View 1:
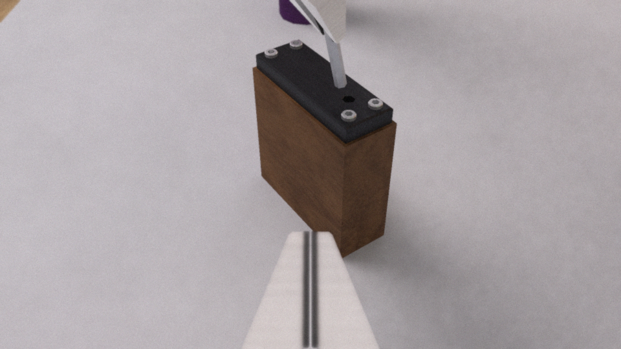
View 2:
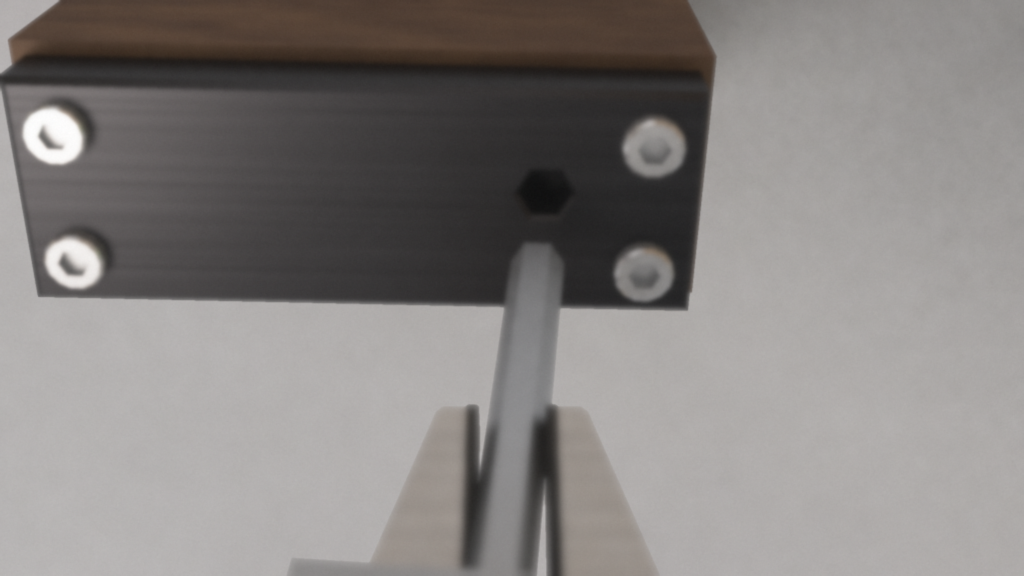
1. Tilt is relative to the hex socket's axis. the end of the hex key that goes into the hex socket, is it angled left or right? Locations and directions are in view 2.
right
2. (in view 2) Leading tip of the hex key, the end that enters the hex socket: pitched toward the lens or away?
Toward the lens
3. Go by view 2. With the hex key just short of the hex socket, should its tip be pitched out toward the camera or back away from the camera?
Back away from the camera
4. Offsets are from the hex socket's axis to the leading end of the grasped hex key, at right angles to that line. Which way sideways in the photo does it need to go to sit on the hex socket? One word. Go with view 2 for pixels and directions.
right
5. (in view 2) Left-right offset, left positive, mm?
1.1 mm
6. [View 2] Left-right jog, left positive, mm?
-1.1 mm
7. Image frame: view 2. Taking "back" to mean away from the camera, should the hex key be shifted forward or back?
forward
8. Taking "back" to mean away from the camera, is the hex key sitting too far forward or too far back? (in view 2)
too far back
